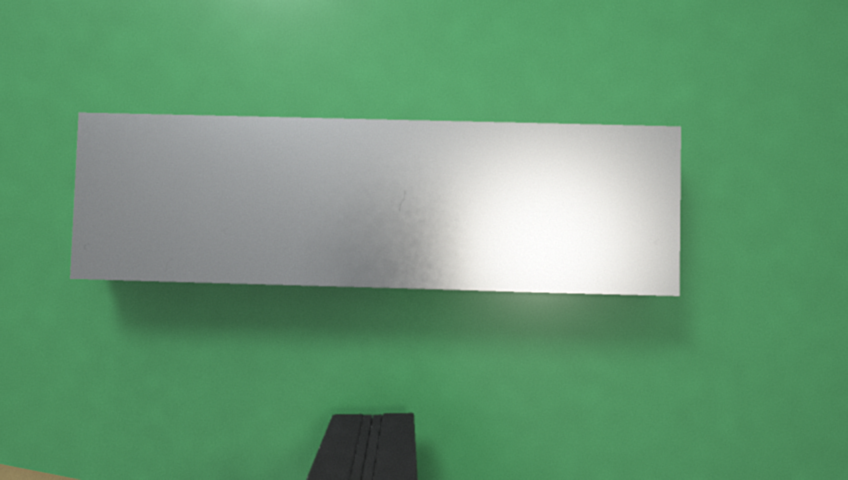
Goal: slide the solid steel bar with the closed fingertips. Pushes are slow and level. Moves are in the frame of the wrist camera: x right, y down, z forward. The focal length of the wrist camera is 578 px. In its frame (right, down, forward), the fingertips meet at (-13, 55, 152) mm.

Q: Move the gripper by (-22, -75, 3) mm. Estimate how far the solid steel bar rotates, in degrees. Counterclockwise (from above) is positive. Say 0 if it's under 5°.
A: -26
